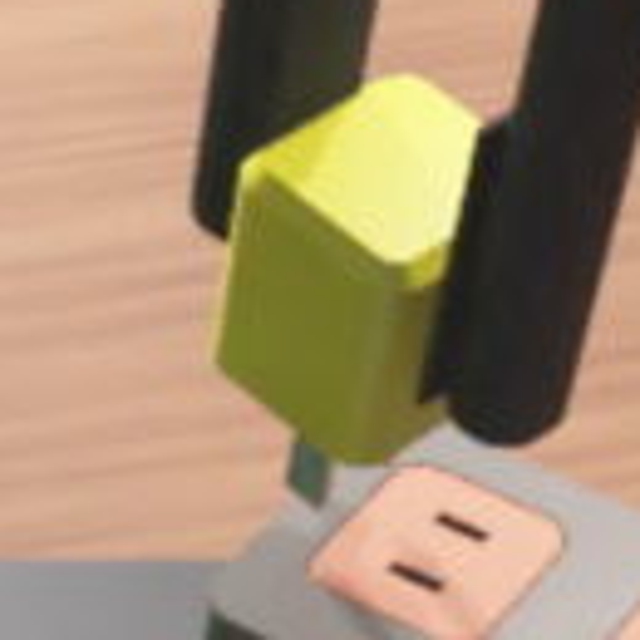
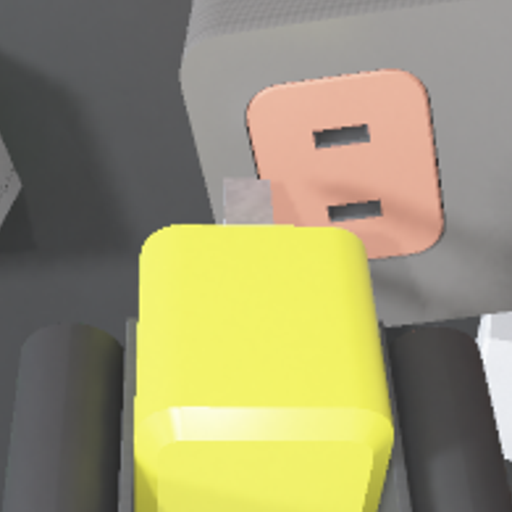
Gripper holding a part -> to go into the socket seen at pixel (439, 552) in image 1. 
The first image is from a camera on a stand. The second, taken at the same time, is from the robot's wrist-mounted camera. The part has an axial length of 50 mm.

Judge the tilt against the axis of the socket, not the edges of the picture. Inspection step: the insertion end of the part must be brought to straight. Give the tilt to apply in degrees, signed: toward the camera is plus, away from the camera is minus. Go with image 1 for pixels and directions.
7.2°

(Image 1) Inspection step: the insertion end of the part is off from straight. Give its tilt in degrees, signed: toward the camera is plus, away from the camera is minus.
-7.2°

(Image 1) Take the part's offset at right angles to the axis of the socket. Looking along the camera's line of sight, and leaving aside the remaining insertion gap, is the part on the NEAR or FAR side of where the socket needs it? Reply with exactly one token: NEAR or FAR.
FAR

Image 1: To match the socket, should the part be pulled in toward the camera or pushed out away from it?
Pulled in

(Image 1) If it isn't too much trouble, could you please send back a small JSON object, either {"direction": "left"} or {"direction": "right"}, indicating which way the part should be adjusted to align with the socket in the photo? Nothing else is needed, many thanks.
{"direction": "right"}

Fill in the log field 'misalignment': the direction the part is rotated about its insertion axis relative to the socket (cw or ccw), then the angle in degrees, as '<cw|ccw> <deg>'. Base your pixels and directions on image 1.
cw 14.0
